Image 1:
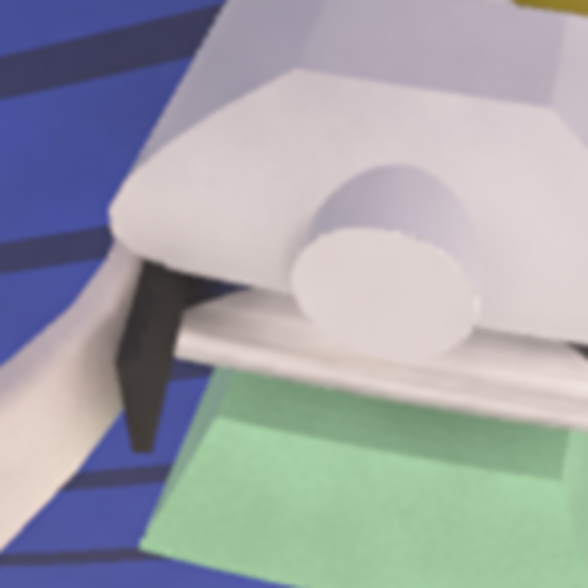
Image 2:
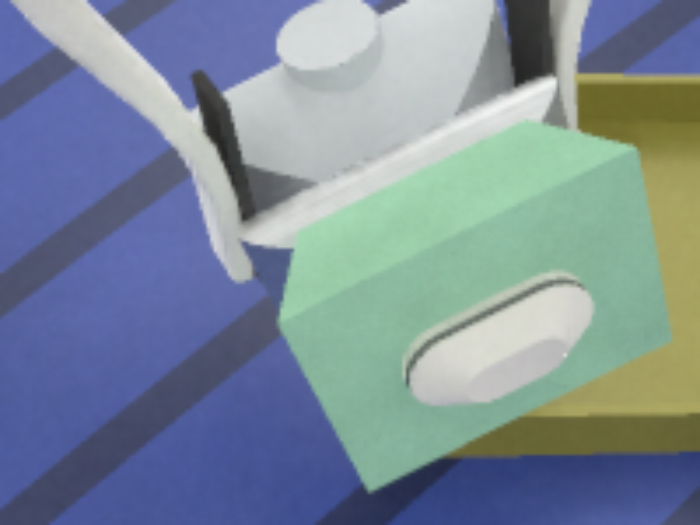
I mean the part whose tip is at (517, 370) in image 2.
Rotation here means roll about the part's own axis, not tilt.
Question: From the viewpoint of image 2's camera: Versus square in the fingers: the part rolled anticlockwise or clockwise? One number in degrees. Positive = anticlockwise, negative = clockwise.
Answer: 12
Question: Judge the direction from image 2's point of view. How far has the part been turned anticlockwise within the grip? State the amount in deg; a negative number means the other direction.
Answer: 12
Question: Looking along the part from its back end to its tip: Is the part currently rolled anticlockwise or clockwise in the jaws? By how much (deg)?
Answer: clockwise, 12 degrees
